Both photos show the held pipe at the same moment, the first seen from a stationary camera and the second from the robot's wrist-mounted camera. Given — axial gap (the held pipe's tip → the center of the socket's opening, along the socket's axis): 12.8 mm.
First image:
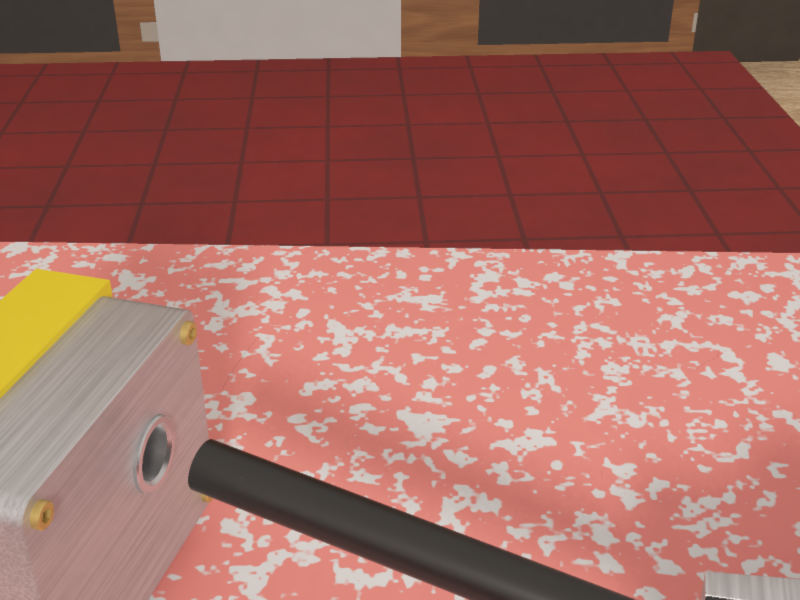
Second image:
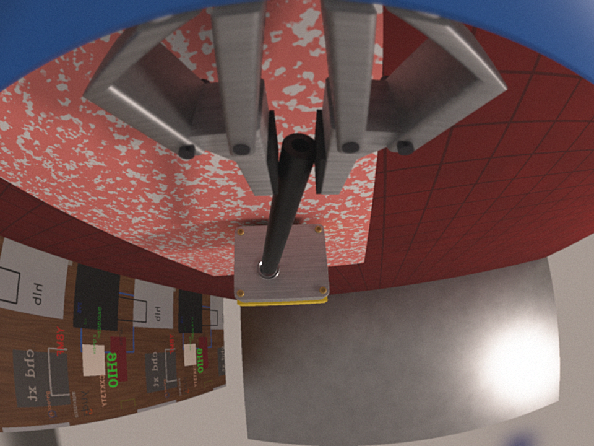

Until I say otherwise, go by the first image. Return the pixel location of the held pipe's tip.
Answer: (202, 464)
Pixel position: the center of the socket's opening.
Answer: (157, 454)
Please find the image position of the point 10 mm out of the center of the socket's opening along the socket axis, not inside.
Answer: (195, 461)
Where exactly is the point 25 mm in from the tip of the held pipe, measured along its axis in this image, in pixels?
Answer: (296, 500)
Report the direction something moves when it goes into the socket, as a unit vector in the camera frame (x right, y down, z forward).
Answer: [-0.96, -0.15, 0.23]
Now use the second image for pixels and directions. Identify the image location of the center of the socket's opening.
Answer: (268, 268)
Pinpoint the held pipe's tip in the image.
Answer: (269, 266)
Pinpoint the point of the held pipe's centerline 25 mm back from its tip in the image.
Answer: (272, 255)
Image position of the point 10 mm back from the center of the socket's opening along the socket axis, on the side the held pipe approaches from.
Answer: (267, 265)
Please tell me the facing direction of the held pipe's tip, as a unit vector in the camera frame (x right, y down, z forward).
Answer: [-0.17, 0.43, 0.89]
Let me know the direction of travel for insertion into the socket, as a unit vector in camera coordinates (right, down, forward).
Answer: [-0.05, 0.34, 0.94]
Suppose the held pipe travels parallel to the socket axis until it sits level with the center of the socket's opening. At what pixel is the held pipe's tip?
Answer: (270, 269)
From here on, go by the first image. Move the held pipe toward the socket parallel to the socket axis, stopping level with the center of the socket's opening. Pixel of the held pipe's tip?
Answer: (153, 454)
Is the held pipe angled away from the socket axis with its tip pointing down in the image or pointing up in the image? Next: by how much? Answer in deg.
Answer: 9° up
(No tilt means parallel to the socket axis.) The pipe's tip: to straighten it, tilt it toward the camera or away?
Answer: Toward, by 2°.
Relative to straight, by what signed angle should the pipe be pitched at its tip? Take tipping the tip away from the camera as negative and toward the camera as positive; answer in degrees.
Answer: +2°
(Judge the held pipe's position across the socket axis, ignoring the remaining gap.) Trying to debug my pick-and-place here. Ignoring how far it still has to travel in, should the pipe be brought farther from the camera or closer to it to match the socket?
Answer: Farther
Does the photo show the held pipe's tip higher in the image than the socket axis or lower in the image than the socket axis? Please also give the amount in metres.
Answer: 0.0003 m lower
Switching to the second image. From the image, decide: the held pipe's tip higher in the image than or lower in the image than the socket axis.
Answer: lower
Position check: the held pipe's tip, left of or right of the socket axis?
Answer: right
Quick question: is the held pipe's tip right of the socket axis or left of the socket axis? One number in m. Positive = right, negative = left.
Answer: 0.0018
